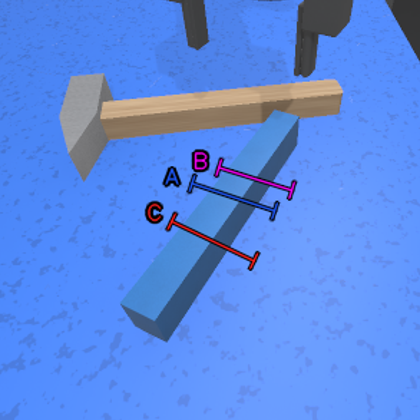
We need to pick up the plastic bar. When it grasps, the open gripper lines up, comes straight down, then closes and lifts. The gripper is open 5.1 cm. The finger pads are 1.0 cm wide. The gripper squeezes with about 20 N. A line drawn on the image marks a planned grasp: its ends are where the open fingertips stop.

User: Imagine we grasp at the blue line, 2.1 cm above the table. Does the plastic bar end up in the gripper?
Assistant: Yes.
